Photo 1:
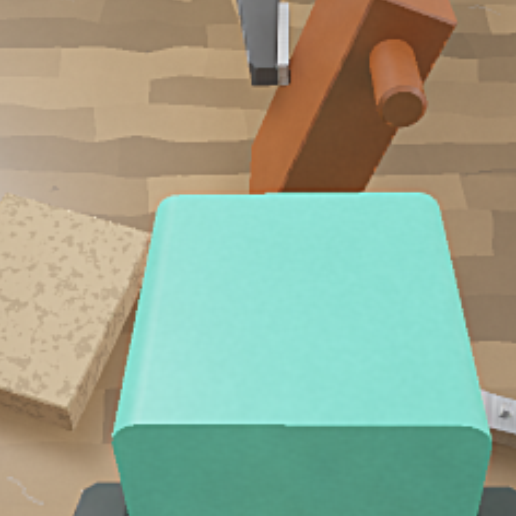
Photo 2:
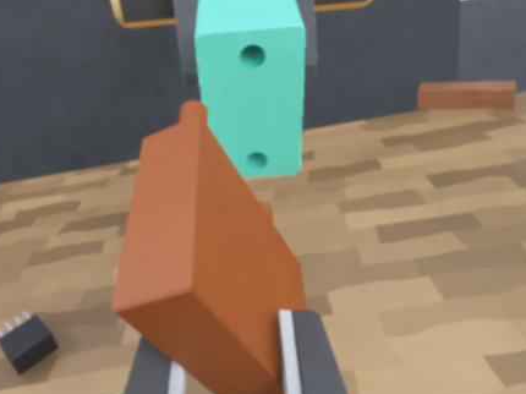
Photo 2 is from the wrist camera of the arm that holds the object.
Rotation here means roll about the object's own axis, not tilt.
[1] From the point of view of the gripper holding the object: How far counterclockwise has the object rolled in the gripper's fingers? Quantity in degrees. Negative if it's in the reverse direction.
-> +25.4
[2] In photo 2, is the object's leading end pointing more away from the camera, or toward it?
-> away
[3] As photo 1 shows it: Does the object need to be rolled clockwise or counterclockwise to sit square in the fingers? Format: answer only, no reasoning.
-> counterclockwise
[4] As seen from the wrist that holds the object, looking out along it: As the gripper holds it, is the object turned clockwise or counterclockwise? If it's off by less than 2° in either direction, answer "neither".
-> counterclockwise
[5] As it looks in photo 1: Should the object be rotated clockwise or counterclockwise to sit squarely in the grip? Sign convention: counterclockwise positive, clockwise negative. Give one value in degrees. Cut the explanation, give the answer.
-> +25.4
